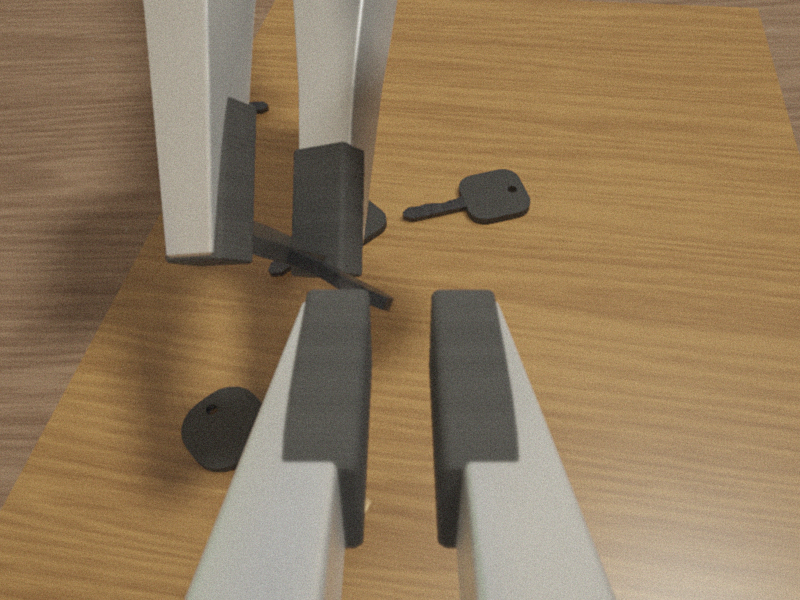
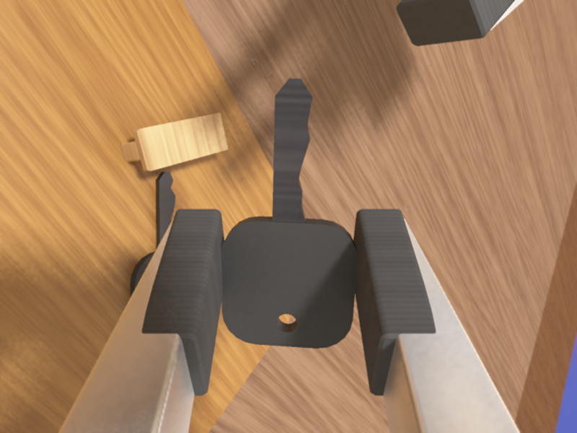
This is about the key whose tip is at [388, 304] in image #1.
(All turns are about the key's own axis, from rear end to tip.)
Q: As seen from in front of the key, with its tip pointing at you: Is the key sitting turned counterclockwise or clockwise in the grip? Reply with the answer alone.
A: Clockwise
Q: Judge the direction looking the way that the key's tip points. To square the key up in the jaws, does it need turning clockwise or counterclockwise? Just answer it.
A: Clockwise
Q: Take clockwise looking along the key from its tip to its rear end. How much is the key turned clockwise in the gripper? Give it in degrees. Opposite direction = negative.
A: 4
